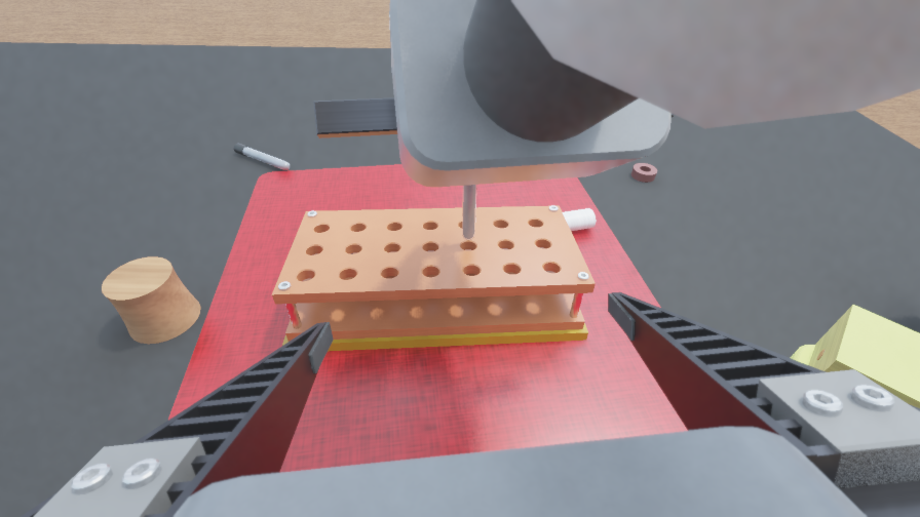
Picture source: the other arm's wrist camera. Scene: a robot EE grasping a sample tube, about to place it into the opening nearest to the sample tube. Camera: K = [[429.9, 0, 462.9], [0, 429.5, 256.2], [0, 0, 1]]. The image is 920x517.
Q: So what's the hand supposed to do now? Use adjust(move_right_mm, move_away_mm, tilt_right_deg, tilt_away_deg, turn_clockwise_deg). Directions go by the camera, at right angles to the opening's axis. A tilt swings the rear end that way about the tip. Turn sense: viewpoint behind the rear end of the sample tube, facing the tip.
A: adjust(0.3, 0.2, 0, 0, 0)
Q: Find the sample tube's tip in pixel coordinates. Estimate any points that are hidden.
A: (468, 239)
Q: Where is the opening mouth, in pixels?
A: (468, 245)
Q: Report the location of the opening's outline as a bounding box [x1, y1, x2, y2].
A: [460, 240, 476, 250]
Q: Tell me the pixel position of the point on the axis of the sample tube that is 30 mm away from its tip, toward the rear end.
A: (469, 196)
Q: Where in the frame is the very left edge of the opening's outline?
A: (460, 245)
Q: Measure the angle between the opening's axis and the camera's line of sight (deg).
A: 53 deg
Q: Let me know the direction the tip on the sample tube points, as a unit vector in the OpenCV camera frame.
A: [-0.01, 0.79, 0.62]
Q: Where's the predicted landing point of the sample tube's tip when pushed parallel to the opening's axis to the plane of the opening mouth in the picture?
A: (468, 245)
